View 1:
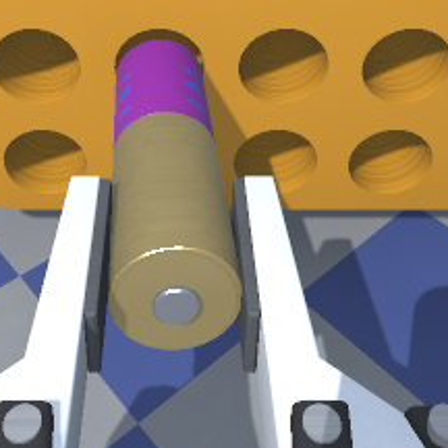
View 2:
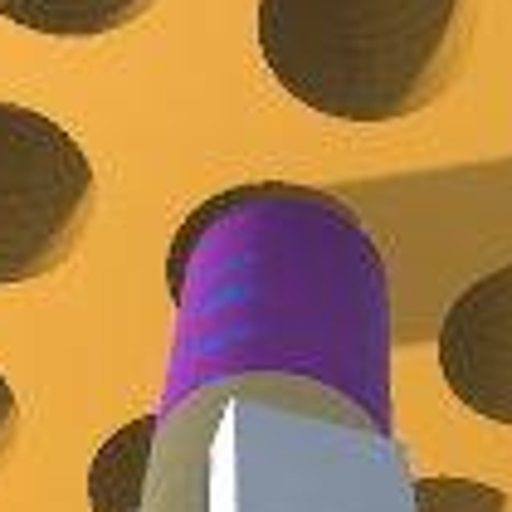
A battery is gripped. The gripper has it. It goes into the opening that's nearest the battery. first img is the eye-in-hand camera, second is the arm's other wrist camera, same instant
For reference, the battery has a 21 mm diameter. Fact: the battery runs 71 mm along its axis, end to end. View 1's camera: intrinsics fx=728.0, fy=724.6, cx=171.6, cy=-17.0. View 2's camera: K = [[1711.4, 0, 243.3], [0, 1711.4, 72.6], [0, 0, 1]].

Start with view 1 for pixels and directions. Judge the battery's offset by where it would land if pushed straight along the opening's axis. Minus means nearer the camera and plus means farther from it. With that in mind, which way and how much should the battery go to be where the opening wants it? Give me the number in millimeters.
-1.6 mm
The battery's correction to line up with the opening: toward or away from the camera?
Toward
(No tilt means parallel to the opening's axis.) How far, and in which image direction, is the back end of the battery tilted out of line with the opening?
2.9° to the right
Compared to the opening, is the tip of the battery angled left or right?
Left.
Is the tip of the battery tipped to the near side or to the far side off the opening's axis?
Far side
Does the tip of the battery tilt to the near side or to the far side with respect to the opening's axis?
Far side
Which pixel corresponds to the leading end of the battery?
(159, 77)
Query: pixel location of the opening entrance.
(159, 67)
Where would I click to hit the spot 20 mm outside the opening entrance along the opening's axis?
(158, 117)
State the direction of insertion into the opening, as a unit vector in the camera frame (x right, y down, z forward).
[0.00, -0.46, 0.89]
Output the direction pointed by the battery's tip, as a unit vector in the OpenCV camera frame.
[-0.05, -0.38, 0.92]
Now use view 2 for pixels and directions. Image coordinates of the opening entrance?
(271, 271)
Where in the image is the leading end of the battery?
(286, 288)
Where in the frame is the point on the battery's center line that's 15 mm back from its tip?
(279, 367)
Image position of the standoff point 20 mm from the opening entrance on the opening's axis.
(274, 391)
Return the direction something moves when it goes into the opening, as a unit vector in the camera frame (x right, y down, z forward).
[0.00, -0.46, 0.89]
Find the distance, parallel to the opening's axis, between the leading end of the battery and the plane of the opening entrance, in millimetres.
2.2 mm
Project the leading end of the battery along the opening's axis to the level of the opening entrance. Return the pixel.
(286, 276)
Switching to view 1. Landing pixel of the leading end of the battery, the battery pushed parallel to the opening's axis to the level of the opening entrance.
(159, 72)
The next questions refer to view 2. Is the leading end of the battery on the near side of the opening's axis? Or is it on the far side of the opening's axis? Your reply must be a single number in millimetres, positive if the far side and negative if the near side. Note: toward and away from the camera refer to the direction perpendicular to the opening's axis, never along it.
0.6
